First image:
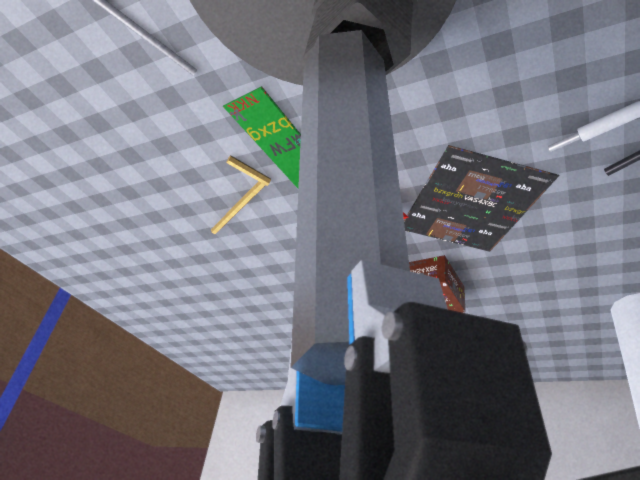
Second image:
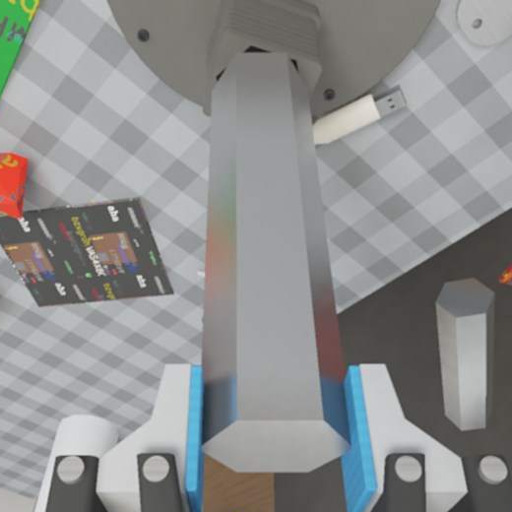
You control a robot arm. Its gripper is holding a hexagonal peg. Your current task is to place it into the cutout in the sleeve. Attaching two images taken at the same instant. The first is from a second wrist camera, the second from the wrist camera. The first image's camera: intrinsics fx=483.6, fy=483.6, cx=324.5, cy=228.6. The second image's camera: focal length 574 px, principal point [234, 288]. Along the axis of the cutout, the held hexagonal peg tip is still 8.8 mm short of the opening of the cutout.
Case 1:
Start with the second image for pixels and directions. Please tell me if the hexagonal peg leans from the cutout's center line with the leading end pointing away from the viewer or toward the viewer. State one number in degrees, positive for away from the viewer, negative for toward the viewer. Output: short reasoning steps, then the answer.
If it were straight, the hexagonal peg would be seen about 27° from end-on
It's seen about 34° from end-on
Its back end leans 34 - 27 = 7° away from the viewer, so its leading end points toward the viewer
So: -7

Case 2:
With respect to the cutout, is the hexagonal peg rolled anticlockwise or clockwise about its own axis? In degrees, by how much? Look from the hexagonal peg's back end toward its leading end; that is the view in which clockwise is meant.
17° anticlockwise

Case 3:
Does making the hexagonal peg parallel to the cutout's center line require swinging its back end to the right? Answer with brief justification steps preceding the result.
Leading end at [259, 91]
50 mm back along its center line: [264, 197]
If it were straight, that would be at [257, 179]
The difference has a component of 7.6 px to the right
At about 3.67 px/mm, that's 7.6 / 3.67 = 2.1 mm
Its back end leans asin(2.1 / 50) = 2° that way, so its leading end points to the left
So: no

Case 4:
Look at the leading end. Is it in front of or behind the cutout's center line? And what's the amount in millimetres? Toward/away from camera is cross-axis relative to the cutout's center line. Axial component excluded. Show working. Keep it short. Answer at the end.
The second image: leading end at [259, 91], cutout at [260, 90]
The first image: leading end at [343, 64], cutout at [355, 55]
Let g be the gap along the axis, d the offset away from the second image's camera, and s the offset to the right in the second image
s ≈ -0.1 mm
In the second image it looks 0.1 mm out along the axis: 0.45 g + 0.89 d = 0.1
In the first image it looks -4.2 mm across the axis (right is positive): 0.96 d + 0.29 s = -4.2
Solving: g = 8.8 mm, d = -4.3 mm
So: 4.3 mm in front

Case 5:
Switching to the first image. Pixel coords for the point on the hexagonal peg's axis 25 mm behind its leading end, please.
[345, 105]

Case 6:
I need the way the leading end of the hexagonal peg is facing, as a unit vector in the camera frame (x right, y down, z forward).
[0.00, -0.80, 0.60]

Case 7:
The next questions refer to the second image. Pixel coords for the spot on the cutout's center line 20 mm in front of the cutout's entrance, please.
[259, 120]

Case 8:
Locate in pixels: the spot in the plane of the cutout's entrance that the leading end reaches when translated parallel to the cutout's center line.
[260, 78]

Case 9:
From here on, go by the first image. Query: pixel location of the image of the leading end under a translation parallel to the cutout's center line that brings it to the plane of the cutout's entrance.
[345, 51]
